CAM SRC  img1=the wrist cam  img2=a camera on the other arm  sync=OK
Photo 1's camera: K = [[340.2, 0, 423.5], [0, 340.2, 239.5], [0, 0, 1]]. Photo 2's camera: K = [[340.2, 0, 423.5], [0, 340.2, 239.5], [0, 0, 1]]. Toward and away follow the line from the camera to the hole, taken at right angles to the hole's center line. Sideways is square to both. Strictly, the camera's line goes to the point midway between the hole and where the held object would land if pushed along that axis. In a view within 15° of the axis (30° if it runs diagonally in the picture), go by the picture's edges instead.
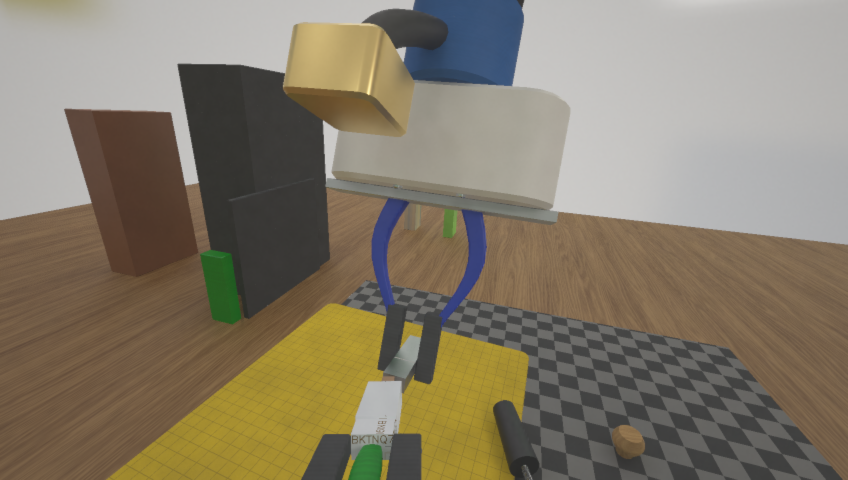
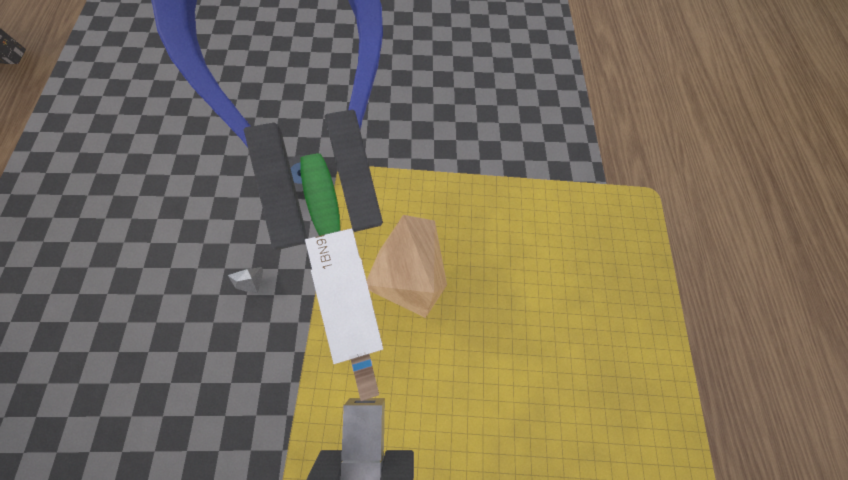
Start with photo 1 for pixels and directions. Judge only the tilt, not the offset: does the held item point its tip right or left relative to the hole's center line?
Left
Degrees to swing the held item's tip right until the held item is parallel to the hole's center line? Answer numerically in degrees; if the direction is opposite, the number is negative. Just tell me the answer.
9.2
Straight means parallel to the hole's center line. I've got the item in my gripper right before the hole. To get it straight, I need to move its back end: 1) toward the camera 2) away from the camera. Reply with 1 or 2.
2
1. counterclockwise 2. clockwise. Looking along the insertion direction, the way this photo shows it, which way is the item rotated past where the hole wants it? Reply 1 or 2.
1
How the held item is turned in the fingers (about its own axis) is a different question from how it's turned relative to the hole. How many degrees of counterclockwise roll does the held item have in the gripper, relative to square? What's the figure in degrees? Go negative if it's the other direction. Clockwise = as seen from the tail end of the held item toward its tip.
0.0
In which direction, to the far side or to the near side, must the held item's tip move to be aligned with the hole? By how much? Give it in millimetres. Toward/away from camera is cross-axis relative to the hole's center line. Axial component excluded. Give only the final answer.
Far side, 2 mm
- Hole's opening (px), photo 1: (393, 382)
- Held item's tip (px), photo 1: (388, 378)
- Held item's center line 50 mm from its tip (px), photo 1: (373, 439)
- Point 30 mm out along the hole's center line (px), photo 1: (368, 421)
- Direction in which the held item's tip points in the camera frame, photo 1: [0.00, -0.04, 1.00]
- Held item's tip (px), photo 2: (370, 396)
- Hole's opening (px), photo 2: (365, 401)
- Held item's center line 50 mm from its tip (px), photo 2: (333, 246)
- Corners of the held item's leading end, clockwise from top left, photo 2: (360, 398), (378, 392), (379, 395), (360, 401)
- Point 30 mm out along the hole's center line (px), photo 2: (367, 309)
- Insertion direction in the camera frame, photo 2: [0.00, 0.98, -0.18]
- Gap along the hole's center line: 2 mm
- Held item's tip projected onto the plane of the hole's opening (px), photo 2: (369, 404)
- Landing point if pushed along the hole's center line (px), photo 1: (390, 376)
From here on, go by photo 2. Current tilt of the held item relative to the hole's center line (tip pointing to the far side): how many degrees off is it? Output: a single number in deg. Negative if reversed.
7.3
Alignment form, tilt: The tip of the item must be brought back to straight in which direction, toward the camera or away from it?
The tip must be brought back 7.3° toward the camera.
